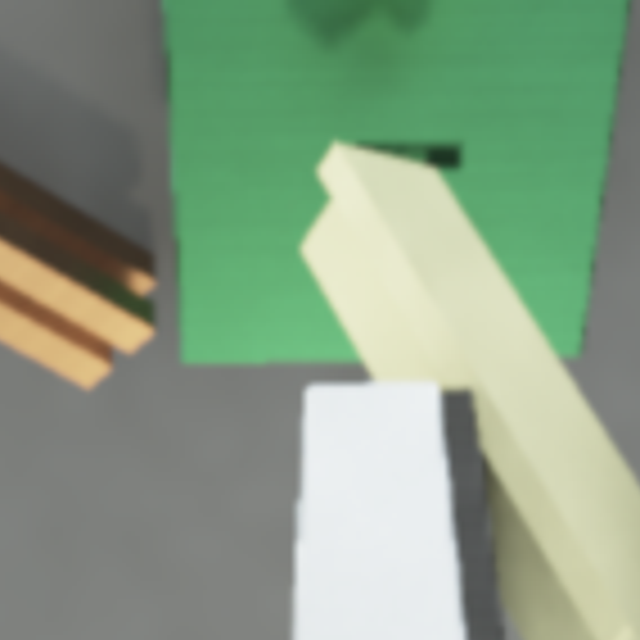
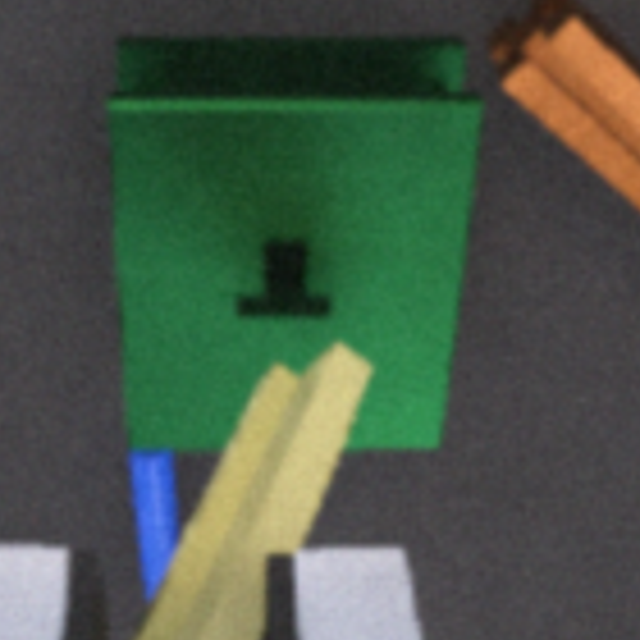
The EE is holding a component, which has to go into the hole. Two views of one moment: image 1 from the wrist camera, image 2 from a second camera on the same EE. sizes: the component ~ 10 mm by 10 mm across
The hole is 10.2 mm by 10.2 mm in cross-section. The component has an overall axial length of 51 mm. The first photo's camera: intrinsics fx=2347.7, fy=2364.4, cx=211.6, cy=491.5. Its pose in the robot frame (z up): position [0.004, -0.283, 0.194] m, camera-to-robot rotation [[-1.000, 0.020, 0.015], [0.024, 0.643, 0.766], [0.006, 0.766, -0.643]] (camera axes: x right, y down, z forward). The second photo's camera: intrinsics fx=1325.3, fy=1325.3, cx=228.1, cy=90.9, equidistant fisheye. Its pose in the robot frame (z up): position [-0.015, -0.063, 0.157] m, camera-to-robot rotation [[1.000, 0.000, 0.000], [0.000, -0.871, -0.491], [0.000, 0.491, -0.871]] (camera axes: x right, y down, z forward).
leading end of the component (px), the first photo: (351,201)
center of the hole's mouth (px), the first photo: (398,189)
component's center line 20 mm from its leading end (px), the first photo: (452,369)
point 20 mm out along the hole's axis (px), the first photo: (412,364)
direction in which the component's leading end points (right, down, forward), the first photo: [-0.34, -0.70, 0.63]
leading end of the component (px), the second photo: (329,376)
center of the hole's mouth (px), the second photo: (284,280)
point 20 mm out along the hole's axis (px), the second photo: (291,411)
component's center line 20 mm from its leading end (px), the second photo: (267,515)
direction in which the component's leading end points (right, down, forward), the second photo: [0.34, -0.48, 0.81]
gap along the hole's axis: 8.1 mm
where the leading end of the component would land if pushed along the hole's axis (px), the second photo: (324,326)
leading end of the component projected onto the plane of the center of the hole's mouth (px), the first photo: (346,133)
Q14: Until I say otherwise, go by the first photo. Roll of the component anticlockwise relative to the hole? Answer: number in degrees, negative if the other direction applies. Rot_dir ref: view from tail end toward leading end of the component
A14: -32
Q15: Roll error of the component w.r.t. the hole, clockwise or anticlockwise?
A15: clockwise
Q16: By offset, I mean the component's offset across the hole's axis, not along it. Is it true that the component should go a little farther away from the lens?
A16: Yes
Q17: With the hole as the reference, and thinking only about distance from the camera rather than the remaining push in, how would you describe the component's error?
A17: Closer to the camera than the target
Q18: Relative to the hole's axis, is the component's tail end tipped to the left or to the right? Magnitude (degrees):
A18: 20° right
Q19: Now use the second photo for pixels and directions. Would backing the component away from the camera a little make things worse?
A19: Yes
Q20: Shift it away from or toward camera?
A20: Toward
